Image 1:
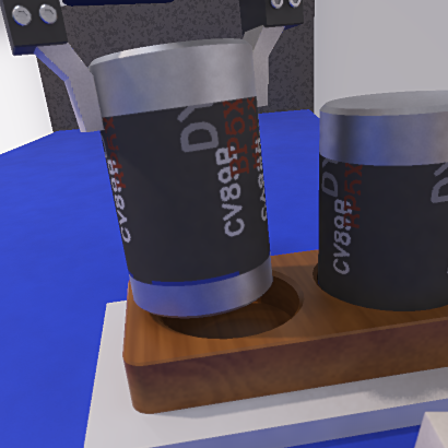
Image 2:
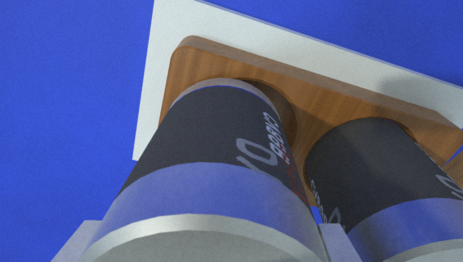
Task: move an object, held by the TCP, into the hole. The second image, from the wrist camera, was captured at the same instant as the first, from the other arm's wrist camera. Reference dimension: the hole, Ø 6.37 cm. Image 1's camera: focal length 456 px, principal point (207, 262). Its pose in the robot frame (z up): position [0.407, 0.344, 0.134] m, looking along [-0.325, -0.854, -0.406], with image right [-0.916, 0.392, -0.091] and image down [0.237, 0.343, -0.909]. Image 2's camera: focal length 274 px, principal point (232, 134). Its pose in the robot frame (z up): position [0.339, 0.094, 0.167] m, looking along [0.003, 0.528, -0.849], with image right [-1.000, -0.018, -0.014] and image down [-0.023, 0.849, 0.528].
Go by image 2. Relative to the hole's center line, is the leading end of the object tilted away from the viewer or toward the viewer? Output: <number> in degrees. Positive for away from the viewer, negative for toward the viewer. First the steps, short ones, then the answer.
Leading end at (223, 133)
50 mm back along its center line: (217, 191)
If it were straight, that would be at (218, 200)
The difference has a component of 8.2 px toward the viewer
At about 1.89 px/mm, that's 8.2 / 1.89 = 4.3 mm
Its tail end leans asin(4.3 / 50) = 5° that way, so its leading end points away from the viewer
Final answer: 5
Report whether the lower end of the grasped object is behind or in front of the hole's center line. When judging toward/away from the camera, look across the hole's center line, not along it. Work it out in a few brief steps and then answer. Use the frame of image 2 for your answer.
Image 2: leading end at (223, 133), hole at (241, 134)
Image 1: leading end at (203, 288), hole at (228, 296)
Let g be the gap along the axis, d the offset away from image 2's camera, and s the offset to the right in image 2
s ≈ -10.1 mm
In image 2 it looks -0.9 mm out along the axis: 0.53 g + 0.85 d + 0.05 s = -0.9
In image 1 it looks 4.8 mm out along the axis: 0.88 g - 0.44 d + 0.19 s = 4.8
Solving: g = 5.6 mm, d = -4.0 mm
Final answer: In front
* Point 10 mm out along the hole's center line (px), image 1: (226, 277)
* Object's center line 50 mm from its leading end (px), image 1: (187, 177)
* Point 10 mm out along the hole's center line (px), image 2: (241, 143)
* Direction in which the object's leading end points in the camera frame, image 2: [0.02, -0.45, 0.89]
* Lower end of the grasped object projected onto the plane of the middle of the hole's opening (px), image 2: (223, 127)
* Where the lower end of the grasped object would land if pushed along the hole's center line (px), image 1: (204, 299)
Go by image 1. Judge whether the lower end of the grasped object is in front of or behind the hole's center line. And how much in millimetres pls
0.0 mm
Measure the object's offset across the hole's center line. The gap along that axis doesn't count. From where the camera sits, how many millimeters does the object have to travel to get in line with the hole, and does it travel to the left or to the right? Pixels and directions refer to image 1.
10.8 mm, to the right
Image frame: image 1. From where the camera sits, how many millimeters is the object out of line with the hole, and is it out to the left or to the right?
10.8 mm, to the left
